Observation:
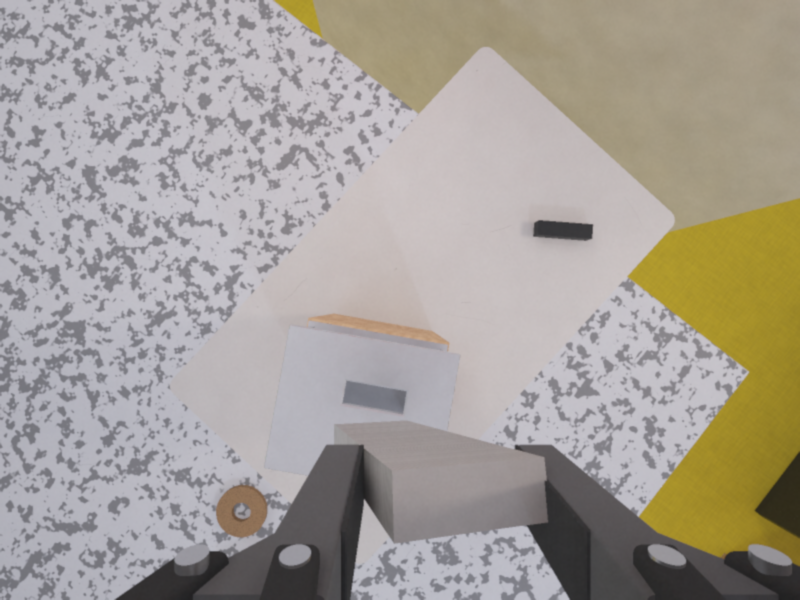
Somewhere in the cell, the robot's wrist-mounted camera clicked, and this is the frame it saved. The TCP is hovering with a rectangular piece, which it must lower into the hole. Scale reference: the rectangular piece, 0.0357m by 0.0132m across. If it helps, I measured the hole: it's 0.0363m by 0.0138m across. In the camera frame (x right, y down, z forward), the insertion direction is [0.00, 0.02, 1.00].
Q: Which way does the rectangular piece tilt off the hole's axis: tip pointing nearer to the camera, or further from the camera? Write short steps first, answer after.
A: Tip at (371, 436)
50 mm back along its center line: (399, 453)
If it were straight, that would be at (363, 487)
The difference has a component of 36.3 px nearer to the camera
At about 2.87 px/mm, that's 36.3 / 2.87 = 12.6 mm
Its back end leans asin(12.6 / 50) = 15° that way, so its tip points further from the camera
Final answer: further
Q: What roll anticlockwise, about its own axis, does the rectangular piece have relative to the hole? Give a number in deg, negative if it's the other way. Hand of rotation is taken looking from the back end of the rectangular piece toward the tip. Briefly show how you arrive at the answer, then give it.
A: Across its tip, its midline runs from (371, 422) to (371, 451)
Matched to the hole, that would run from (373, 422) to (369, 451)
So it's rolled about 10° anticlockwise
Final answer: +10
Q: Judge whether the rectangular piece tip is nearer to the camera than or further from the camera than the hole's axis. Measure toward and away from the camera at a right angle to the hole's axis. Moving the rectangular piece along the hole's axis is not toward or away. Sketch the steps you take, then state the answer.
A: Tip at (371, 436), hole at (374, 398)
Gap along the axis ≈ 38.6 mm
Pushed straight in, it lands at (375, 413)
Its miss has a component of 15.0 px further from the camera
Scale that way ≈ 1.73 px/mm
Offset = 15.0 / 1.73 = 8.7 mm
Final answer: further
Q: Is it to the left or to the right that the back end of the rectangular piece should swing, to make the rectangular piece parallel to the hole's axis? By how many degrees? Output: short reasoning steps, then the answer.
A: Tip at (371, 436)
50 mm back along its center line: (399, 453)
If it were straight, that would be at (363, 487)
The difference has a component of 30.5 px to the right
At about 2.85 px/mm, that's 30.5 / 2.85 = 10.7 mm
Its back end leans asin(10.7 / 50) = 12° that way, so its tip points to the left
Final answer: 12° left
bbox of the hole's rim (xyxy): [341, 380, 407, 415]
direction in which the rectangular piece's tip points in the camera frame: [-0.26, 0.23, 0.94]
